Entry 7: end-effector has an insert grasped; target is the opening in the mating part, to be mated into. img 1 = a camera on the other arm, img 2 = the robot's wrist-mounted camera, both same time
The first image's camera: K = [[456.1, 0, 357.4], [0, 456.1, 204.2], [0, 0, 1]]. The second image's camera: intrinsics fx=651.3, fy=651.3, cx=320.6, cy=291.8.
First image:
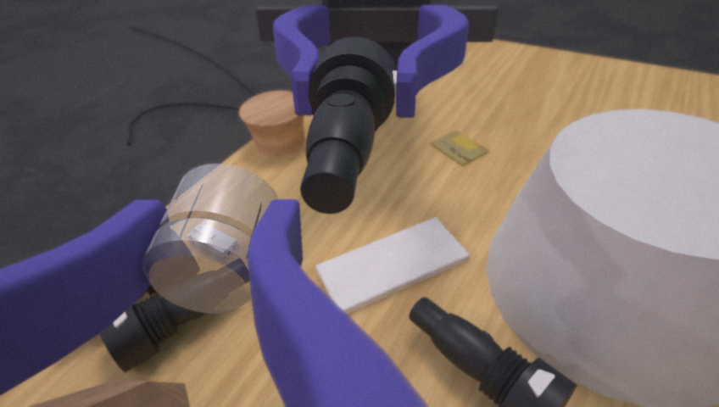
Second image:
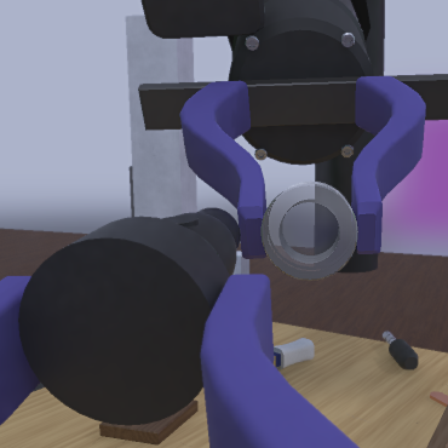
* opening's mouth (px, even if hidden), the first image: (230, 200)
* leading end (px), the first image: (326, 194)
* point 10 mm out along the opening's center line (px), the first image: (240, 172)
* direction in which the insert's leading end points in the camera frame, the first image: [-0.10, 0.62, -0.77]
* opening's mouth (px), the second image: (309, 233)
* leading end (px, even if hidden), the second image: (214, 233)
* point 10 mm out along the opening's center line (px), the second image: (308, 237)
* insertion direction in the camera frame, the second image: [0.00, -0.19, 0.98]
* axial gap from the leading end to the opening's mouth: 2.2 mm
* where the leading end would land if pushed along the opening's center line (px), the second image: (215, 232)
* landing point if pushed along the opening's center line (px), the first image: (325, 200)
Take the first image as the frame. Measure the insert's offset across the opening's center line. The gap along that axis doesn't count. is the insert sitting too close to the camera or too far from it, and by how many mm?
too close to the camera, 7.7 mm
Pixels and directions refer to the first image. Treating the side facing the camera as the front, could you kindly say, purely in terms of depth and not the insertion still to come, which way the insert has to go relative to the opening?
Toward the back
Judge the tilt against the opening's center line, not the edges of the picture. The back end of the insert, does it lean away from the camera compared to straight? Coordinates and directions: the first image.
Yes
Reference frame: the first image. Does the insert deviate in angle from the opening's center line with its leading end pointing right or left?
left
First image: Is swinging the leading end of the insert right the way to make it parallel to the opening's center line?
yes
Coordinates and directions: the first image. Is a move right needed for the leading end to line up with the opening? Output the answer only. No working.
no
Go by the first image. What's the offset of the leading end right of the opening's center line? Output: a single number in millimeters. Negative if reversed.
+21.1
